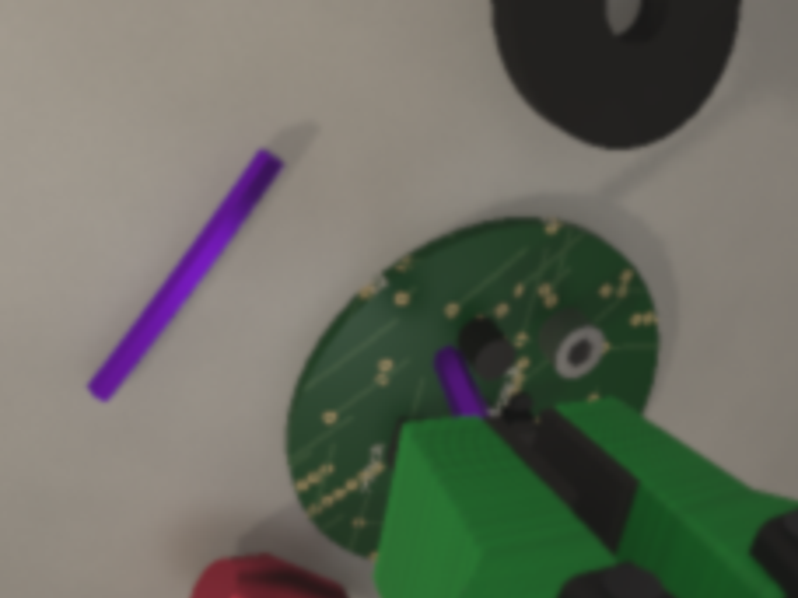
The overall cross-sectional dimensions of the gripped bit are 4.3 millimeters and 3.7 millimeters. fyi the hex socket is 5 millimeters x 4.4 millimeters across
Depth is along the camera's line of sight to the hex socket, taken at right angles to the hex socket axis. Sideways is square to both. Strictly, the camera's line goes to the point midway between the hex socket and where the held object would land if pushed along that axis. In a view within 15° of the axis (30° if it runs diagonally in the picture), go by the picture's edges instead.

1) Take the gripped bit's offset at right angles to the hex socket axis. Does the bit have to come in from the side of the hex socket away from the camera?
No
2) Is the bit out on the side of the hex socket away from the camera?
No
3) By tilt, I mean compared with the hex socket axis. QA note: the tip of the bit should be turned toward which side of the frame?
Left
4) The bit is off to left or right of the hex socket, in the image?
Left
